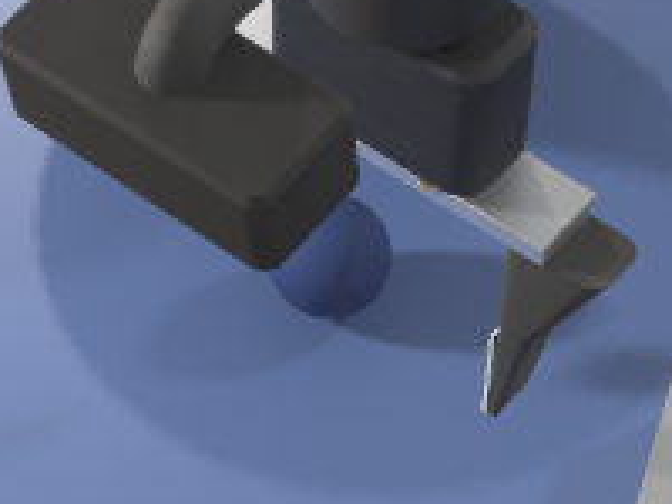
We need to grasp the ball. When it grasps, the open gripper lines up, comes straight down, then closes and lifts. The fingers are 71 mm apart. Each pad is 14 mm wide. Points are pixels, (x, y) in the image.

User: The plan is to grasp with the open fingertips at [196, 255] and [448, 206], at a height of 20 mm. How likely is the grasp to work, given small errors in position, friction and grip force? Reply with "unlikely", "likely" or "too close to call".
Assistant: likely
